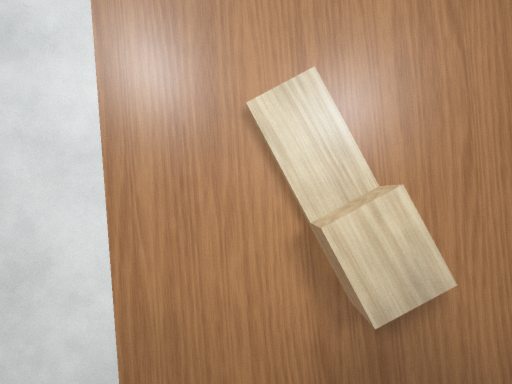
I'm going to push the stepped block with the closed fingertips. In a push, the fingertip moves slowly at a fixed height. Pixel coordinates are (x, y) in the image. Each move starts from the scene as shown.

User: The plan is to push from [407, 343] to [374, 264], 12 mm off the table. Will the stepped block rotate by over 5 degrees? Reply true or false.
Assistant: false

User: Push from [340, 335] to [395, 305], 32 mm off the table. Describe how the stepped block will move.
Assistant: It slides, and turns counterclockwise by about 15° (seen from above).

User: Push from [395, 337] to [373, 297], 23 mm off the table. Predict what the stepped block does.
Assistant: It slides along with almost no turn.

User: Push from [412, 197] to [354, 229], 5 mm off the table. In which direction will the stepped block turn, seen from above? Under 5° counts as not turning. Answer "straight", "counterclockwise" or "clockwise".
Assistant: clockwise

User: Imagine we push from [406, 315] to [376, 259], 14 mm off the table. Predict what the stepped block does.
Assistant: It slides along with almost no turn.
